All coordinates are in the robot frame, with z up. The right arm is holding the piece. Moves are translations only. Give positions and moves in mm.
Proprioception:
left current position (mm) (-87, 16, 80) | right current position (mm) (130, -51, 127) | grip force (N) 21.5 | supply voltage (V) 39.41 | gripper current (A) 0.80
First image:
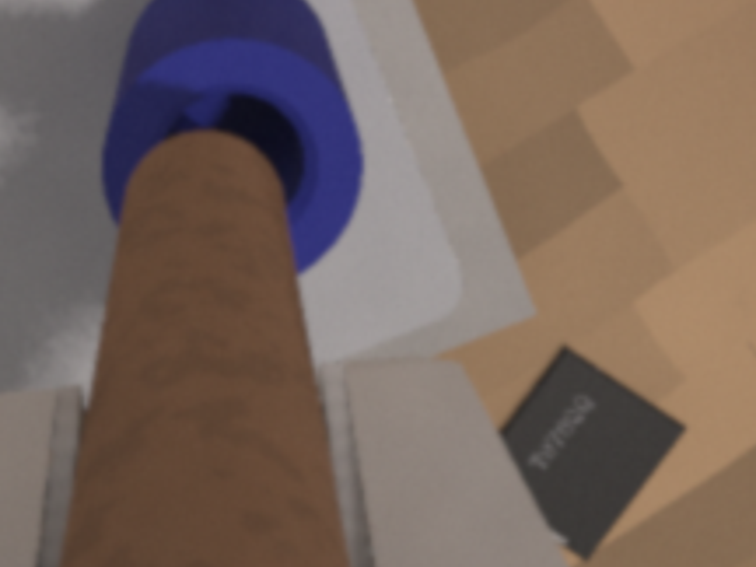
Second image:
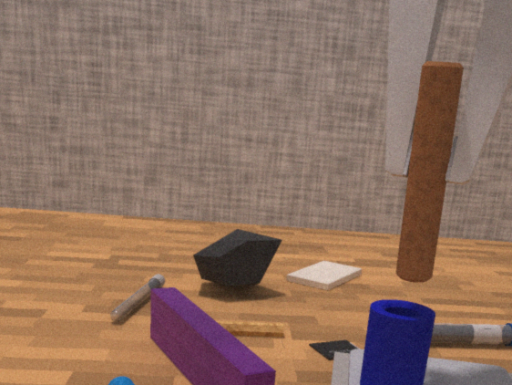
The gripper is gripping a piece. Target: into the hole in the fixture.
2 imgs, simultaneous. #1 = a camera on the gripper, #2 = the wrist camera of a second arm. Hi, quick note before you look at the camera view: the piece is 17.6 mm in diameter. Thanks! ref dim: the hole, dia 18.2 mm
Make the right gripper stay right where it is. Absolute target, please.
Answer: (130, -51, 127)
